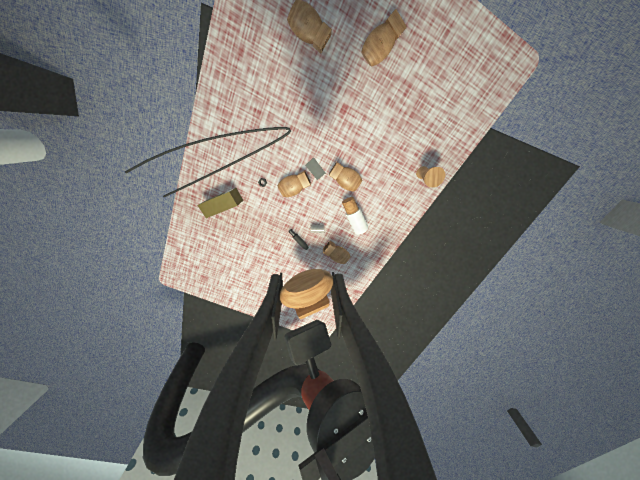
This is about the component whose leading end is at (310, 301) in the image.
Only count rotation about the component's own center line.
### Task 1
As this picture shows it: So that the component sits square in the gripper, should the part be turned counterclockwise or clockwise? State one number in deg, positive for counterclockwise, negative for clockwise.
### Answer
-22
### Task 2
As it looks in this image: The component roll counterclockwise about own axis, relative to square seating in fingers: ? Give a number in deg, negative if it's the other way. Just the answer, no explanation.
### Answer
22
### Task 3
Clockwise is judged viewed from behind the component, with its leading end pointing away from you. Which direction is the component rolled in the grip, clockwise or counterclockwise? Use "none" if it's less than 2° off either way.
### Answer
counterclockwise
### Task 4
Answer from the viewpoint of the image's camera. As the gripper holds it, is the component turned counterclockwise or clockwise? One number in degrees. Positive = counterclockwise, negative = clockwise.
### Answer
22
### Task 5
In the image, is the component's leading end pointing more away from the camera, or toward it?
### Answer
away
